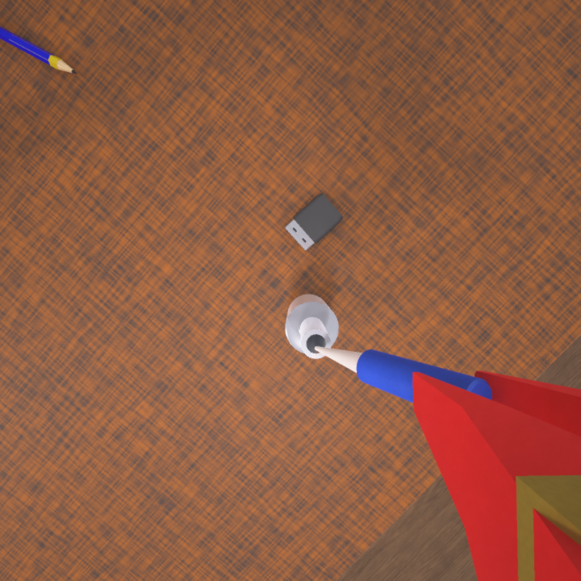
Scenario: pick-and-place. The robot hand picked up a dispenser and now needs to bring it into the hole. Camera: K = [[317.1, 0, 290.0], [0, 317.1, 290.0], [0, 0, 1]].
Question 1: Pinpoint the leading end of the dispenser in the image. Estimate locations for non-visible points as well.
[316, 348]

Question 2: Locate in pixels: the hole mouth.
[316, 343]

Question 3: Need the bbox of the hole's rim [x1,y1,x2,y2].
[306, 334, 325, 353]

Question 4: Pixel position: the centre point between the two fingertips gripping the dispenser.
[445, 389]

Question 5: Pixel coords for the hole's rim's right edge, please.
[325, 344]

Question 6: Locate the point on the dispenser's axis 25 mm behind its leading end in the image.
[340, 356]

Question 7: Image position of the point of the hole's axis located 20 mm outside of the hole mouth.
[318, 352]

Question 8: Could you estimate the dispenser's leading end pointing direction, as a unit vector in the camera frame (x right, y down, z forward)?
[-0.47, -0.02, 0.88]

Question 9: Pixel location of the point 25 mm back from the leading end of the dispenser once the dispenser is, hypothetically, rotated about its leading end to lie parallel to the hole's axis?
[319, 359]

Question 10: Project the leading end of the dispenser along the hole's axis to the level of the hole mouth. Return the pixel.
[316, 347]

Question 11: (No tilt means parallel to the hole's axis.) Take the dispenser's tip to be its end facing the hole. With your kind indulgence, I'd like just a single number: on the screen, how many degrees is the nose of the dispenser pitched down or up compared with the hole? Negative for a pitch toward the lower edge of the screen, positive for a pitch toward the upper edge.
-2°

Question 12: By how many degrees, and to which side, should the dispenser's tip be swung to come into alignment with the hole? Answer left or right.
29 degrees, right

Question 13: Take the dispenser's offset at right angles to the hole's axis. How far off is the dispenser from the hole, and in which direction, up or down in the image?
2 mm down

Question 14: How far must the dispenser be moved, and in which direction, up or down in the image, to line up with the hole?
2 mm up
